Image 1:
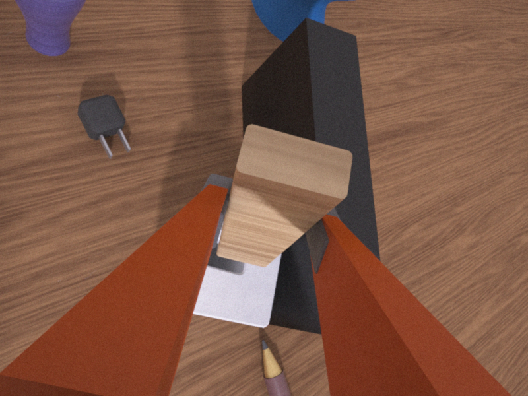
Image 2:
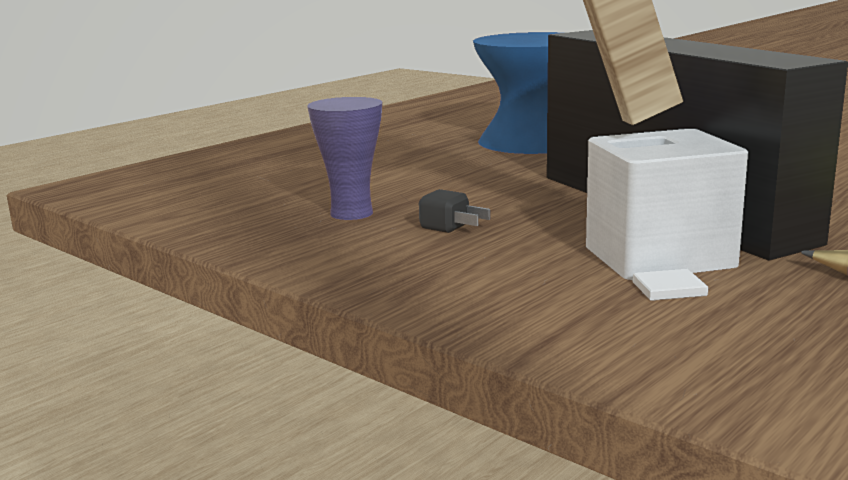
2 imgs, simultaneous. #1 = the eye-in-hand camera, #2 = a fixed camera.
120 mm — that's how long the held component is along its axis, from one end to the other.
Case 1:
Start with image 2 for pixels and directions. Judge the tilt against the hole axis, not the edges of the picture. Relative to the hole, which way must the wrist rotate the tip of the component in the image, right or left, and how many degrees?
Left, 19 degrees
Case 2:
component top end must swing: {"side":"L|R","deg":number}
{"side":"R","deg":19}
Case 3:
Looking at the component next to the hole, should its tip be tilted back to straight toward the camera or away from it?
Its tip should be tilted back toward the camera.
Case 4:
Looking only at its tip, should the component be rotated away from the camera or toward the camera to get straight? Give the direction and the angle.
Toward the camera, 8°
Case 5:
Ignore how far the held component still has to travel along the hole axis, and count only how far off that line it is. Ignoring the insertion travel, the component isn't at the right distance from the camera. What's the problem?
It's too far from the camera.
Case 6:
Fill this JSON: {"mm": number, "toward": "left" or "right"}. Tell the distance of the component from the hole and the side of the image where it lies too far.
{"mm": 4.1, "toward": "right"}
